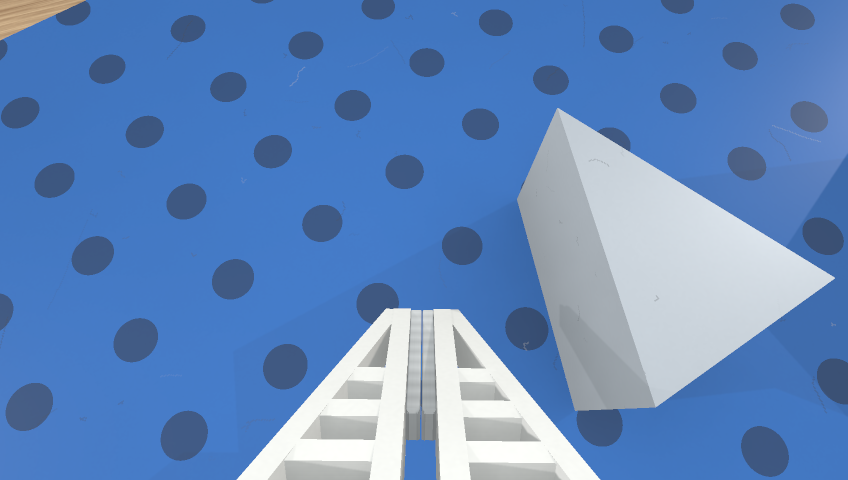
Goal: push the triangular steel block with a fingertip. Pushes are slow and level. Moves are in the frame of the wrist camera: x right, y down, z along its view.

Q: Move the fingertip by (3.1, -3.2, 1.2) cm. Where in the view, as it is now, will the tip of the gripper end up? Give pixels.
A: (567, 166)

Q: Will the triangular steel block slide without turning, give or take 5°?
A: No.
